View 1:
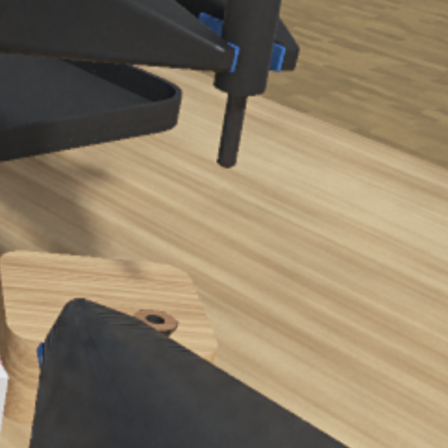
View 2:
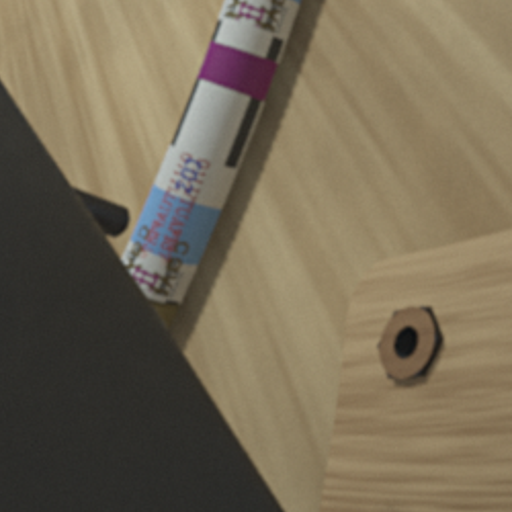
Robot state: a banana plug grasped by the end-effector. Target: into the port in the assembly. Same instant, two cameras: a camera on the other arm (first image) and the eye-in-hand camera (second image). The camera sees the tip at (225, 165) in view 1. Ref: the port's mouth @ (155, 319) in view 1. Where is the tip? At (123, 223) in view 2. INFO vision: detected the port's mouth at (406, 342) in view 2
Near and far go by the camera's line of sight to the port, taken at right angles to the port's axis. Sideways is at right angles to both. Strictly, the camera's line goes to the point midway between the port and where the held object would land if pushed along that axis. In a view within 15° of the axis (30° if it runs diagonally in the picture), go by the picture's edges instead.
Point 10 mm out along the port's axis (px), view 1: (162, 281)
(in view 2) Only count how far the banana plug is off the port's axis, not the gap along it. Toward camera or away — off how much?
8 mm away from the camera.
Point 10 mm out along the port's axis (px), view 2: (354, 334)
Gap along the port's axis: 43 mm
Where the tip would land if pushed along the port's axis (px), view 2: (379, 283)
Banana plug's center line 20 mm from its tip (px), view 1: (240, 77)
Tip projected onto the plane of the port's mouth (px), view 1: (189, 341)
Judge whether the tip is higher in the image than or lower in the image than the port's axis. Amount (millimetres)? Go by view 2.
7 mm higher
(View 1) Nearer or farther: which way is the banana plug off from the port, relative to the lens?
Nearer
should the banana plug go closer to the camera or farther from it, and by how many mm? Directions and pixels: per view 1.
farther from the camera, 7 mm
